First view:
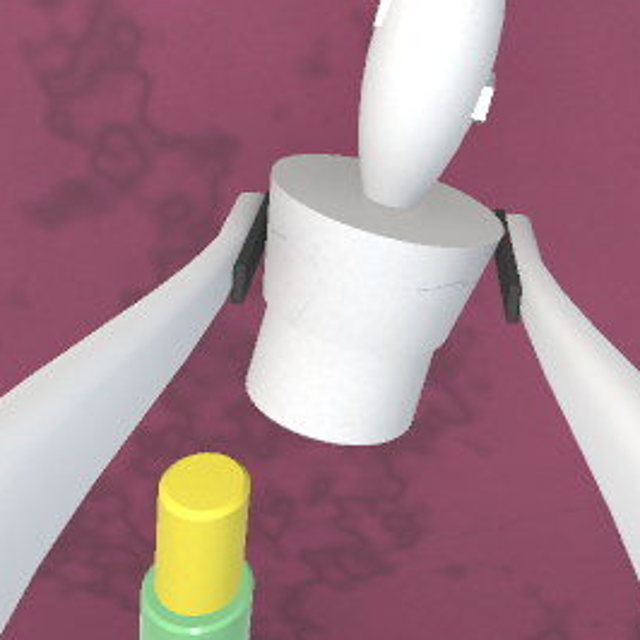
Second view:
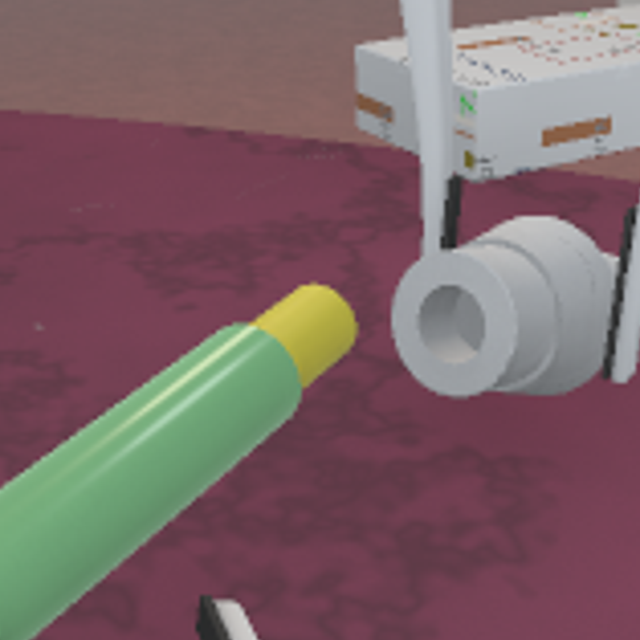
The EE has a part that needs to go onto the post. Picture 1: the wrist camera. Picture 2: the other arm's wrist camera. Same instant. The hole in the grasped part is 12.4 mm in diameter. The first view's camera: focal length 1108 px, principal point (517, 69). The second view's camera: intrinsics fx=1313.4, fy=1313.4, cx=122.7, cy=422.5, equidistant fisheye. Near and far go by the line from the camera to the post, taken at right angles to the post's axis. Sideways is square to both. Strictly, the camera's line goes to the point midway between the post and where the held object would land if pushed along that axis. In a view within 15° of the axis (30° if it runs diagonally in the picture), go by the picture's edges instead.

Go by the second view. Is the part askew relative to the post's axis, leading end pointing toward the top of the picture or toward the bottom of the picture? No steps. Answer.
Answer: Up

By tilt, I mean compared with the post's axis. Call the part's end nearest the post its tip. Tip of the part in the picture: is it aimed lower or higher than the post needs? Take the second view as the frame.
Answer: higher

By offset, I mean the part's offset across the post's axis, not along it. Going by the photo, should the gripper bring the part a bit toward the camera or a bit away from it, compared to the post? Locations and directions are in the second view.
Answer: A bit away from the camera, 8.0 mm.

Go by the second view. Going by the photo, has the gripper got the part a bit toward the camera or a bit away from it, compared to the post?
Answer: A bit toward the camera, 8.0 mm.

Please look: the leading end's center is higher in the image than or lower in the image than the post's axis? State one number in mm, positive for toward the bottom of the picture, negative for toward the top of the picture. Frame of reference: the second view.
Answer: 13.4

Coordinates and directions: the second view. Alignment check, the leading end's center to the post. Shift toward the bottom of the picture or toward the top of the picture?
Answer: Up

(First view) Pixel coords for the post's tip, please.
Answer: (205, 481)

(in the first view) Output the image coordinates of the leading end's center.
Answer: (329, 399)

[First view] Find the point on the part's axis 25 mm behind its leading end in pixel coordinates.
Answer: (380, 229)

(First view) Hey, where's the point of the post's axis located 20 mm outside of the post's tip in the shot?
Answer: (213, 366)

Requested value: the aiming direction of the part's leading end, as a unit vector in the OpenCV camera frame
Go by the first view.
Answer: [-0.29, 0.94, 0.15]

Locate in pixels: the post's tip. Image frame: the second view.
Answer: (323, 319)

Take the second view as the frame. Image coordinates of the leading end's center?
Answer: (451, 324)

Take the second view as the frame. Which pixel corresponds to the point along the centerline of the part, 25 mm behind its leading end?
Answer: (526, 308)

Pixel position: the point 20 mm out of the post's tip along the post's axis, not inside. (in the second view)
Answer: (382, 272)

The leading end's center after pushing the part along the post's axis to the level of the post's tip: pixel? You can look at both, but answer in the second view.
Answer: (414, 359)

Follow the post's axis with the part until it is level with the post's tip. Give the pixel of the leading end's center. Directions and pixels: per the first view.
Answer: (320, 473)

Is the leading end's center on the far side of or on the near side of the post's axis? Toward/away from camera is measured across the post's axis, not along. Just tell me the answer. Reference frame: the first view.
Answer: Far side

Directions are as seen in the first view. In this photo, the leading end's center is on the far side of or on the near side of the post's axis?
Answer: Far side
